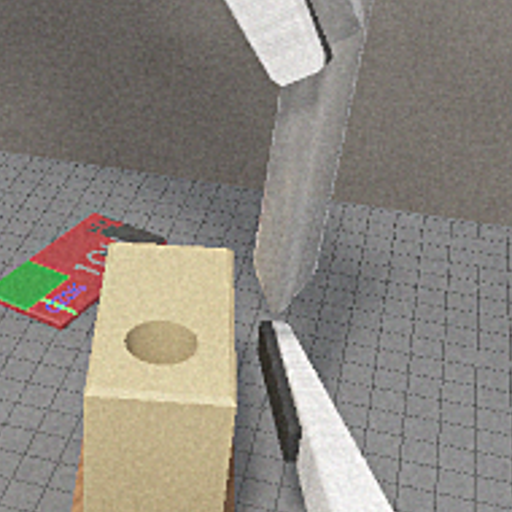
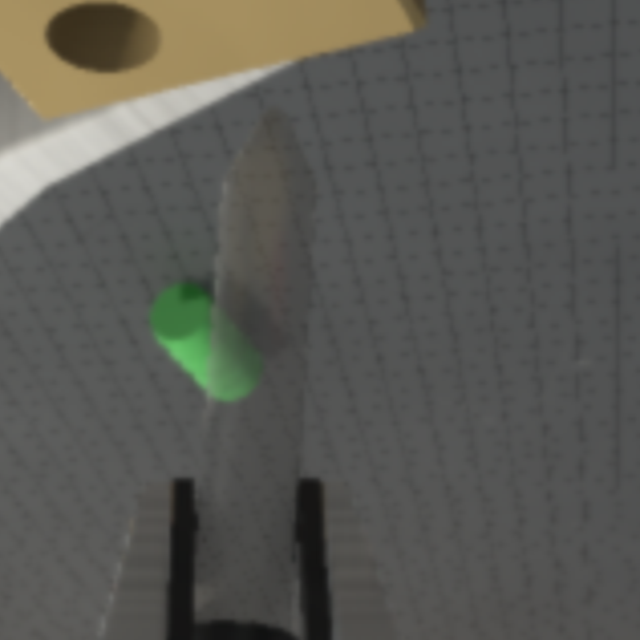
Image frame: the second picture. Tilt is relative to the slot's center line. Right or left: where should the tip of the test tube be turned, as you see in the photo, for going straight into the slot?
left
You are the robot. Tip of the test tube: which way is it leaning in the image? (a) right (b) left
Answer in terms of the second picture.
a
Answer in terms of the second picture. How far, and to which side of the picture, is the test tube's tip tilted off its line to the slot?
3° to the right
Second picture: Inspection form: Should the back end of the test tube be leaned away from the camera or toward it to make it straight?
The back end should be leaned 3° toward the camera.
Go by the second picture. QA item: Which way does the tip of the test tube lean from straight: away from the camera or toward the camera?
The tip leans 3° toward the camera.
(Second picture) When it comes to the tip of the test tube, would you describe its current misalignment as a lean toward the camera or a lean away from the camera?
Toward
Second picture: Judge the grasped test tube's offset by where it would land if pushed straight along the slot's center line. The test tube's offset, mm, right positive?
19.7 mm
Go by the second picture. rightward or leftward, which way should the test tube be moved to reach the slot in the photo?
leftward
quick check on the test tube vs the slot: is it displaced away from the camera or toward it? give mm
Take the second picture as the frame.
away from the camera, 13.5 mm
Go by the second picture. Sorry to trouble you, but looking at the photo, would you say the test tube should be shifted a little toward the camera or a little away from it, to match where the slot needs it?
toward
